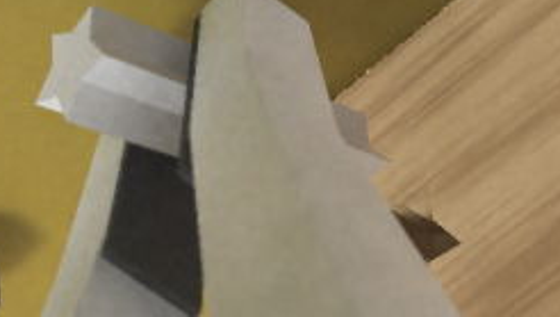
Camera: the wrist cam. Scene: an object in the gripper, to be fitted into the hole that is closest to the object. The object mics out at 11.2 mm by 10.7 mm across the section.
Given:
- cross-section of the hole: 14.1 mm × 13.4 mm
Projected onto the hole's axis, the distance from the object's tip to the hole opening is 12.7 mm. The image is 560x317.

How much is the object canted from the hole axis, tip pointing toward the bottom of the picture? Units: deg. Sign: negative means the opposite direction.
-7
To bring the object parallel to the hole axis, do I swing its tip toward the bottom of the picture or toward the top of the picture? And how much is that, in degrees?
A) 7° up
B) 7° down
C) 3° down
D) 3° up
B
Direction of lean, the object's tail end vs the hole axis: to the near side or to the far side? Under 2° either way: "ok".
Far side
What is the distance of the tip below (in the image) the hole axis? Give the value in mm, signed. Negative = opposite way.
-4.4
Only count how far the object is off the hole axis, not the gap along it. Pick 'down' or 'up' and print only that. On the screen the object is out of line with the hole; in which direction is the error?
up
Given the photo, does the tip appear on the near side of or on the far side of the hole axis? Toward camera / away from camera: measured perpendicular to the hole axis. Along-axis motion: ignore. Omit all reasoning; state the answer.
Far side
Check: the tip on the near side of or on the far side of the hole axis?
Far side
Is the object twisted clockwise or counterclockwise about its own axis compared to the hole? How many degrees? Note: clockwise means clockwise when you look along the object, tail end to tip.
2° counterclockwise
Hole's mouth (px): (407, 238)
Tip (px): (351, 164)
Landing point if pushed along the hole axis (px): (408, 196)
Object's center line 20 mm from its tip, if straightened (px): (247, 103)
